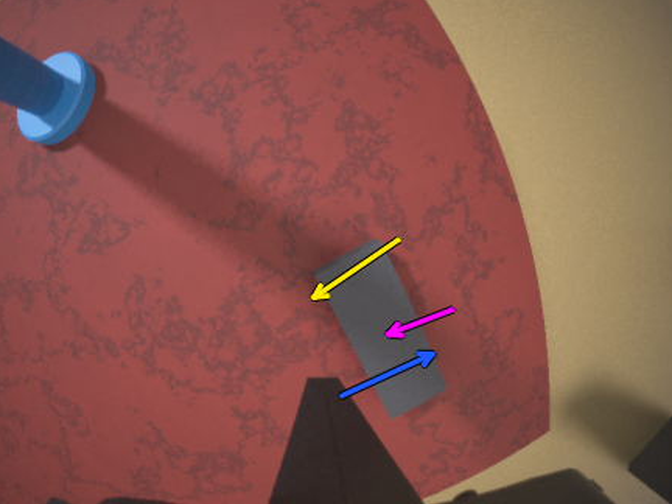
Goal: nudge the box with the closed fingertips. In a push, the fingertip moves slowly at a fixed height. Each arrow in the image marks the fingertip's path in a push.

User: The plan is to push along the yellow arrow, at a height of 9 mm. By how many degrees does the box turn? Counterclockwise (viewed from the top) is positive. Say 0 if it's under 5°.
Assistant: 43
